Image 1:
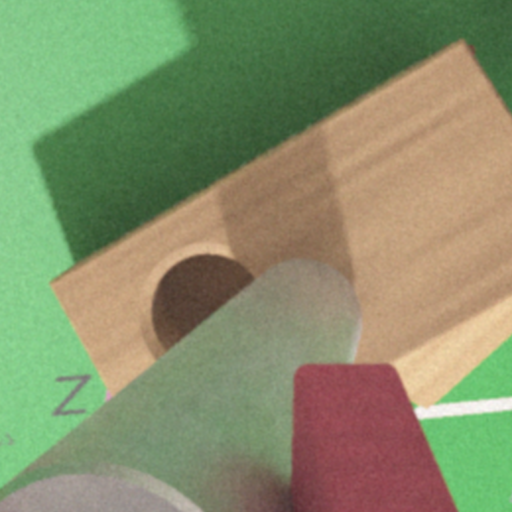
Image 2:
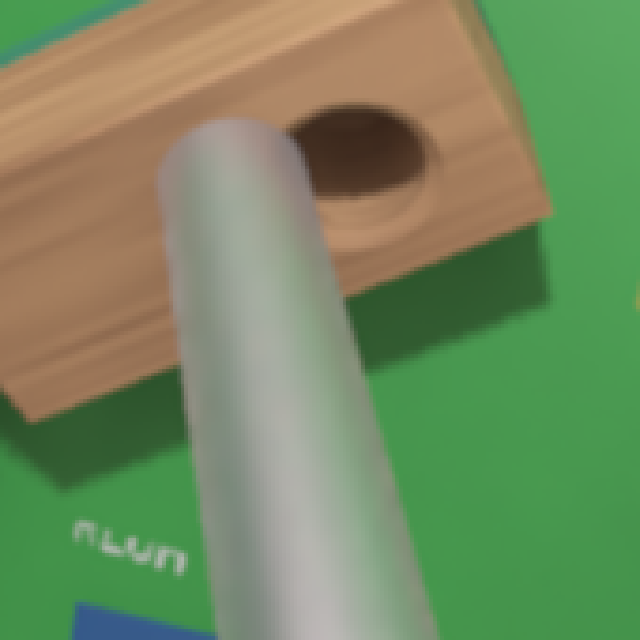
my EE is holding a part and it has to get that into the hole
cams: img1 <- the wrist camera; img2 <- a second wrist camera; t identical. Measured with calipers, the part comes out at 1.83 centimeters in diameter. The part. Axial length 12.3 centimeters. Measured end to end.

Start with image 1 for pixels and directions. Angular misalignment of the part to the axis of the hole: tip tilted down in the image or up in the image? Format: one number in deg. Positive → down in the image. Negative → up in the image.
1
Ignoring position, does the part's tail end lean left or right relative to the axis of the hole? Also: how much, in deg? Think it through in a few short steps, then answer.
Tip at [303, 317]
50 mm back along its center line: [263, 377]
If it were straight, that would be at [324, 385]
The difference has a component of 60.0 px left
At about 8.8 px/mm, that's 60.0 / 8.8 = 6.8 mm
Its tail end leans asin(6.8 / 50) = 8° that way, so its tip points right
Final answer: left, 8 deg
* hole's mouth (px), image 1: [208, 313]
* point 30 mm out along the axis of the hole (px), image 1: [200, 348]
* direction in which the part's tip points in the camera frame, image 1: [0.25, 0.11, 0.96]
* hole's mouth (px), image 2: [353, 178]
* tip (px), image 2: [231, 180]
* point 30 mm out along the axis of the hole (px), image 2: [369, 340]
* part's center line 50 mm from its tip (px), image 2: [296, 491]
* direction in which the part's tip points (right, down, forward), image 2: [-0.18, -0.57, 0.80]
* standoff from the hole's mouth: 1.4 mm
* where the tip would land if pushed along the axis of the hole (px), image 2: [231, 173]
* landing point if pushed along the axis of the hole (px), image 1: [303, 315]
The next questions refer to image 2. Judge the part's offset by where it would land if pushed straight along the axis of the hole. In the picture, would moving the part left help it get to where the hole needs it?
No
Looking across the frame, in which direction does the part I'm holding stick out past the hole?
To the left.
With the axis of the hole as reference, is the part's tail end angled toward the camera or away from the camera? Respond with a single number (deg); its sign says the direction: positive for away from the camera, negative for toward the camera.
1
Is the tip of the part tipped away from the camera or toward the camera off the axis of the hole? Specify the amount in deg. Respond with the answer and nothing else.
toward, 1 deg
